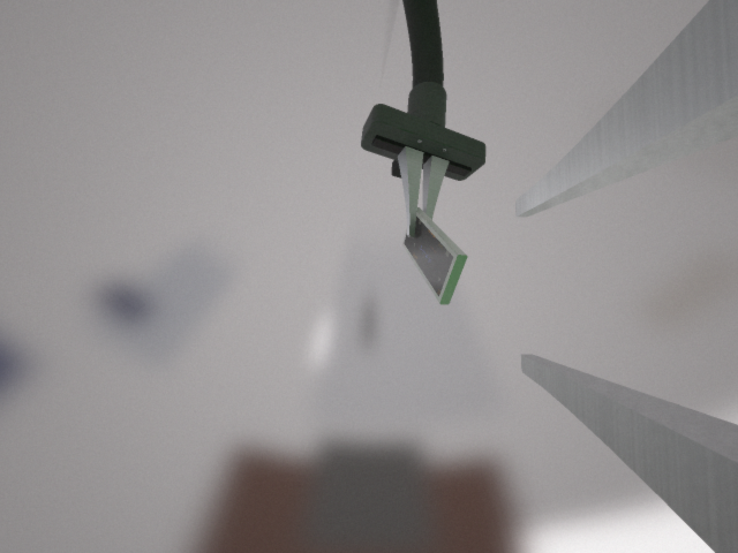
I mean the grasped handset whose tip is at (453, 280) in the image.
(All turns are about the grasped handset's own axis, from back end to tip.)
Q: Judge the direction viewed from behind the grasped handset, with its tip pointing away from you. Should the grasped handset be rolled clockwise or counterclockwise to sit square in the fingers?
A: counterclockwise
